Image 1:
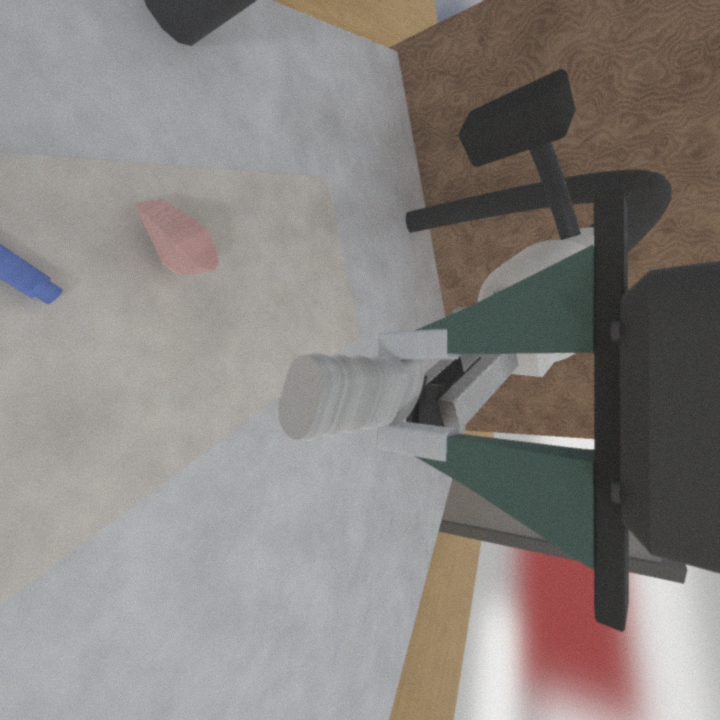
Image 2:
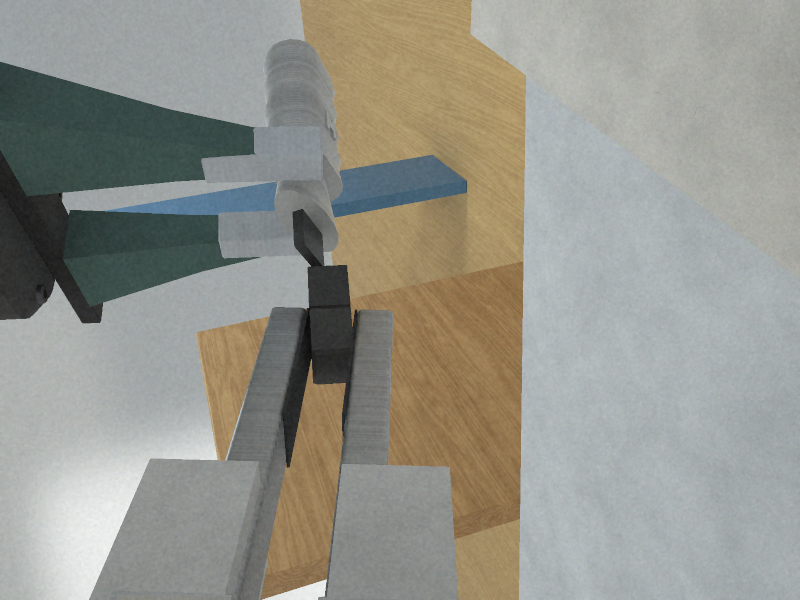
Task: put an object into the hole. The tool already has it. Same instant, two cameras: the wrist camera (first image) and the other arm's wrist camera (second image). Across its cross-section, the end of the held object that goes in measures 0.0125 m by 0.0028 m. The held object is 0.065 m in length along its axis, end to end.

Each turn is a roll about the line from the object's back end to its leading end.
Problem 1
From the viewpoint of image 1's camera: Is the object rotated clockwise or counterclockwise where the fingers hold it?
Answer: Clockwise

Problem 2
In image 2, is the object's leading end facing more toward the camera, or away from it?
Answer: Toward

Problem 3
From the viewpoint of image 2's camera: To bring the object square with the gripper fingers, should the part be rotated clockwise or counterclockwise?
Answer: Clockwise
